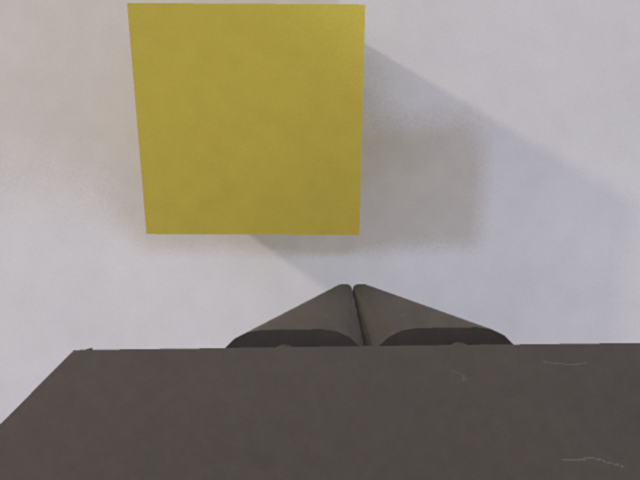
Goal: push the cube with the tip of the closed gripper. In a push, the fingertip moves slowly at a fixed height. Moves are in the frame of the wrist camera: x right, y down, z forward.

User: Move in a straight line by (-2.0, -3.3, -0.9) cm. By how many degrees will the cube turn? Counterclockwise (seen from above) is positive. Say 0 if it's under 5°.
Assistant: 0
